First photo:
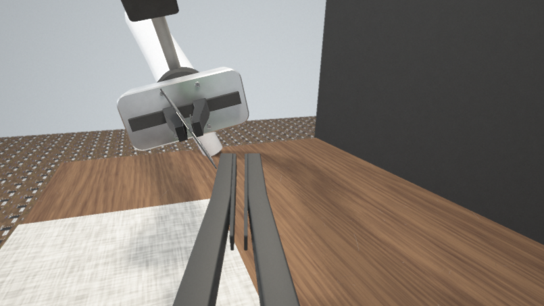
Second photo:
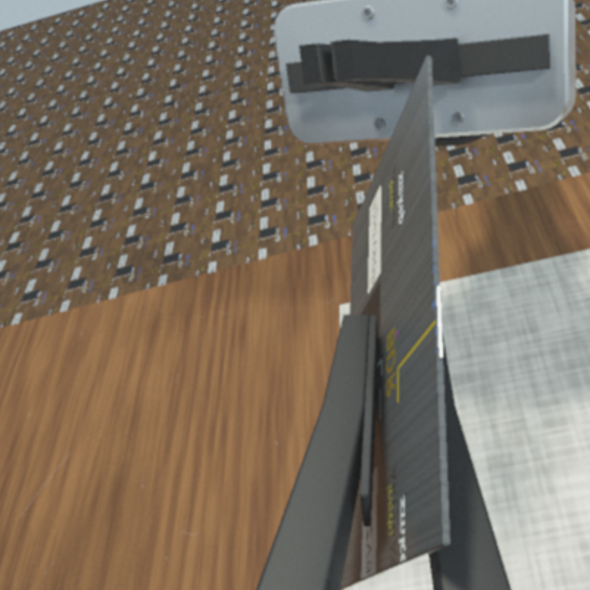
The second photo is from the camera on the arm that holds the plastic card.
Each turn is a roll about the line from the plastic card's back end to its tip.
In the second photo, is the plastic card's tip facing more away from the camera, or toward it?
away
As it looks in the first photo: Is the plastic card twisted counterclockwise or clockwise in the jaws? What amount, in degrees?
counterclockwise, 19°
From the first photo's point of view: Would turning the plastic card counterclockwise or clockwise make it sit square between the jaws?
clockwise
